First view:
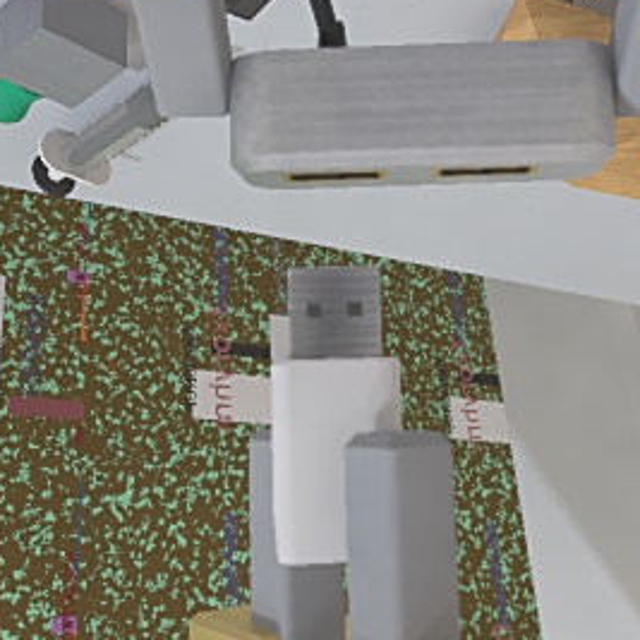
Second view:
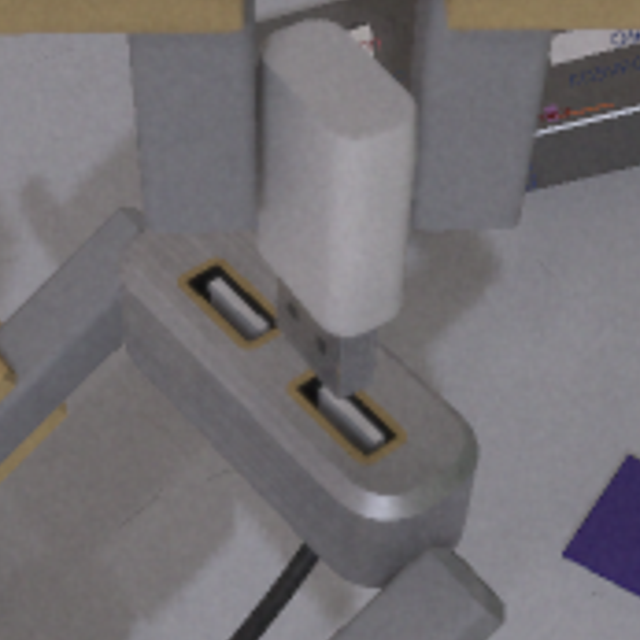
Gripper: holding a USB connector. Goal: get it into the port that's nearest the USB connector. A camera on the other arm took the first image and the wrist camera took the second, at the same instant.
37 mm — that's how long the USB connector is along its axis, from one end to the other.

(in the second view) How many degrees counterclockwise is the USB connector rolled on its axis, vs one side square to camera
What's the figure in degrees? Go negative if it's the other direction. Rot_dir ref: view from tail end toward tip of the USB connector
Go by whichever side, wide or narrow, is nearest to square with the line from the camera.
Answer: +35

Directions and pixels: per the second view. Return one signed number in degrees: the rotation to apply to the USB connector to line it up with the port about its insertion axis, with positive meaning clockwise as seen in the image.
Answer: -7

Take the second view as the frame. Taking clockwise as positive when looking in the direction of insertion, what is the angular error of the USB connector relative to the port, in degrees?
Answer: 7°

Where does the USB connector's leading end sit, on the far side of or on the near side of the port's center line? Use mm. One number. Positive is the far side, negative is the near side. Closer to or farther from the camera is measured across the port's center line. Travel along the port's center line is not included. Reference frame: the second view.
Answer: -2.9

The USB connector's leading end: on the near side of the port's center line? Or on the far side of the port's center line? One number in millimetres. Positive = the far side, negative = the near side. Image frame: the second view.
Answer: -2.9

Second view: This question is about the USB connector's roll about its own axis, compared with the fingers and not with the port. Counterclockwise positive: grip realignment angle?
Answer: -31°

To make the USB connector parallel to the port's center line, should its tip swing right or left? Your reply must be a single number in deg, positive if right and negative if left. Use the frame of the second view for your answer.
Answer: -1
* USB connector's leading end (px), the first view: (332, 267)
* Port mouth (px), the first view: (334, 176)
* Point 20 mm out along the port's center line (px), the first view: (337, 321)
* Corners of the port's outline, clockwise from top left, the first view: (288, 174), (378, 171), (380, 178), (292, 180)
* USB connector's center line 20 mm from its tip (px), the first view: (336, 421)
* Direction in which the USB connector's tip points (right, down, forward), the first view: [-0.03, -0.99, 0.15]
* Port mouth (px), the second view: (346, 412)
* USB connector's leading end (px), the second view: (324, 355)
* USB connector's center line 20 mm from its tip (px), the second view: (330, 218)
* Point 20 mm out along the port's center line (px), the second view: (355, 291)
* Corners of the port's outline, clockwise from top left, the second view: (294, 388), (327, 368), (399, 436), (365, 458)
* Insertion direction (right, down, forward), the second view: [0.00, 0.61, 0.79]
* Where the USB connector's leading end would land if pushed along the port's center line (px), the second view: (319, 431)
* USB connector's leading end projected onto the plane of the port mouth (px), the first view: (330, 170)

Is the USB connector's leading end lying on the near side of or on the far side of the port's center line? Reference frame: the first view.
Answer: Near side

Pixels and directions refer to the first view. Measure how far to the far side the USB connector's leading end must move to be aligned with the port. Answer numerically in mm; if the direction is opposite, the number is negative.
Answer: +4.0
